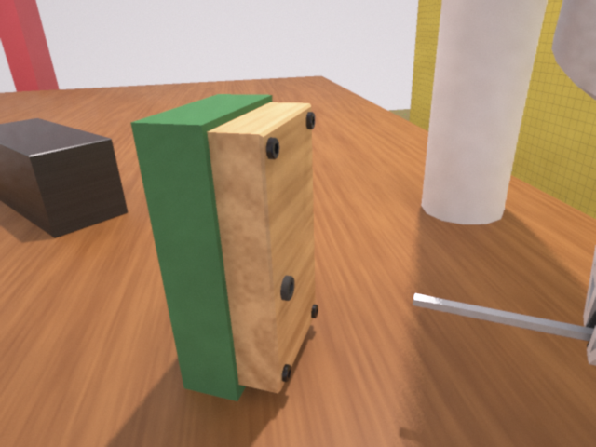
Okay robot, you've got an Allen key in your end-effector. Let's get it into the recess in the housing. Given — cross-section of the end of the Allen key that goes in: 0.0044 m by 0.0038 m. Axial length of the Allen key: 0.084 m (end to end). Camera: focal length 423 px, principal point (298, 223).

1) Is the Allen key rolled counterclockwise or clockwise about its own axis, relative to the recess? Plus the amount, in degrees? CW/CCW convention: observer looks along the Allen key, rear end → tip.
Hard to tell from this view: probably between 7 degrees clockwise and 29 degrees counterclockwise. A closer look or another angle would help.
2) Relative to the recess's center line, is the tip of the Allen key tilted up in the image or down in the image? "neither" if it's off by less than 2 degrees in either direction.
Up
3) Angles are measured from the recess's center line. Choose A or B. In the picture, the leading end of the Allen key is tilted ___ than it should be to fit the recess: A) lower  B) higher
B
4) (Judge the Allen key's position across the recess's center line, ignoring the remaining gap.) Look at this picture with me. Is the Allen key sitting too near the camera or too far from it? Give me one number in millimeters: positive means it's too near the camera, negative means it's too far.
-2.1 mm
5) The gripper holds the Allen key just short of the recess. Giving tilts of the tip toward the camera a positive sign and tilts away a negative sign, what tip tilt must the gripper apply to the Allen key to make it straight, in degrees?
+3°
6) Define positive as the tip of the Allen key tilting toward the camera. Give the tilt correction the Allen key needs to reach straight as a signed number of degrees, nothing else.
3
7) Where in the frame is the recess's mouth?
(291, 288)
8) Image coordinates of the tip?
(413, 299)
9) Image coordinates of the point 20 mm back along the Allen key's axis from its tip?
(477, 312)
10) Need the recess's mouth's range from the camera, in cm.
15.4 cm
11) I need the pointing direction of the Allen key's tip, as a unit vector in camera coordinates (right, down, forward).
[-0.93, -0.14, 0.35]
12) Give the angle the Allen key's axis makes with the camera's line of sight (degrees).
86
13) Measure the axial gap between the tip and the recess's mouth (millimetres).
42.4
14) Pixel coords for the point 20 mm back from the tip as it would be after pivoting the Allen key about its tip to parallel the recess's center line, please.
(477, 309)
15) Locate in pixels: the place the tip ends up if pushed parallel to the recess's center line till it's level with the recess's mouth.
(293, 282)
